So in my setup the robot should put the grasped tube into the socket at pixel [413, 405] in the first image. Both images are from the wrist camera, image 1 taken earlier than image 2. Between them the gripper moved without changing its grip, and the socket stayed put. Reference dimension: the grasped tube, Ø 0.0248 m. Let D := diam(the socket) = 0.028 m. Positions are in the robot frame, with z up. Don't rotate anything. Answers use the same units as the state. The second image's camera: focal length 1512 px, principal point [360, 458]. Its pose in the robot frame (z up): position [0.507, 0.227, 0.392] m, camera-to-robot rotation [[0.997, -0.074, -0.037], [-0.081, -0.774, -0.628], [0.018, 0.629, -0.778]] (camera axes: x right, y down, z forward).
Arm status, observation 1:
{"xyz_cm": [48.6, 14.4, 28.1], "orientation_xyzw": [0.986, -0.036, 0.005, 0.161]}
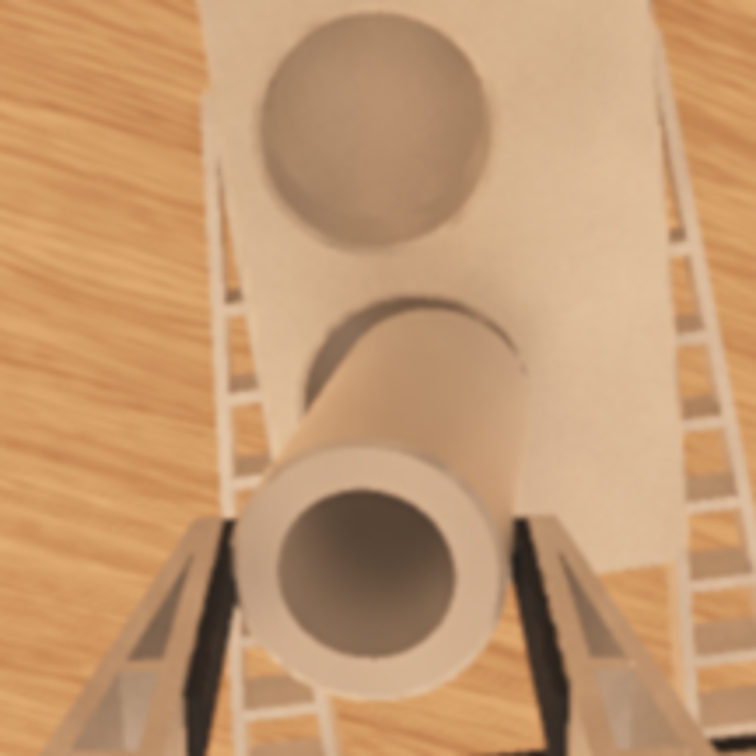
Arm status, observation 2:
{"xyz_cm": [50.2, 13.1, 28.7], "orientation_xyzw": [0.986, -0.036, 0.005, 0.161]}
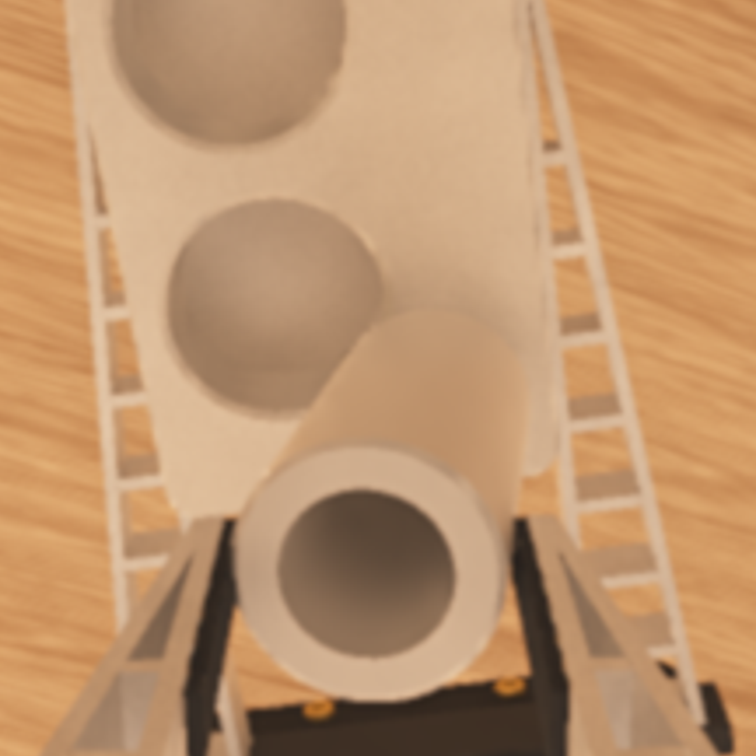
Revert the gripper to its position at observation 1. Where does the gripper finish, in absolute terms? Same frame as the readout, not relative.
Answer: [48.6, 14.4, 28.1]
